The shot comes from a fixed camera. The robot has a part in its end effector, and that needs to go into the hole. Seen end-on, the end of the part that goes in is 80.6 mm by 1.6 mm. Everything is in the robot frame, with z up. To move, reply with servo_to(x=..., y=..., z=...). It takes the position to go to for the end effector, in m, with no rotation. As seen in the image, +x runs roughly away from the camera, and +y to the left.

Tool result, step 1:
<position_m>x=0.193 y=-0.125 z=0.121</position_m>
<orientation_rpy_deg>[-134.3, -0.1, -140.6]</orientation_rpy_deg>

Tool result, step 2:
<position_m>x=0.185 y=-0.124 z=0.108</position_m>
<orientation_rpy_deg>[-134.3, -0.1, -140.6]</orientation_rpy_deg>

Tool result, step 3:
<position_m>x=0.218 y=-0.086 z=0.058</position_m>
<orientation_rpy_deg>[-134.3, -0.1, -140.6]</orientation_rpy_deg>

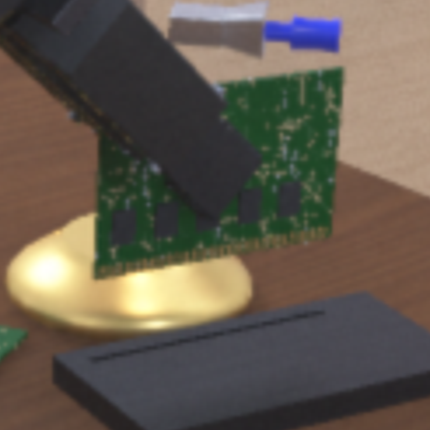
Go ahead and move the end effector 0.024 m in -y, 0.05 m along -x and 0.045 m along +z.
servo_to(x=0.168, y=-0.110, z=0.103)
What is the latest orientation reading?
[-134.3, -0.1, -140.6]
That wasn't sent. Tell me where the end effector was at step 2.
x=0.185 y=-0.124 z=0.108
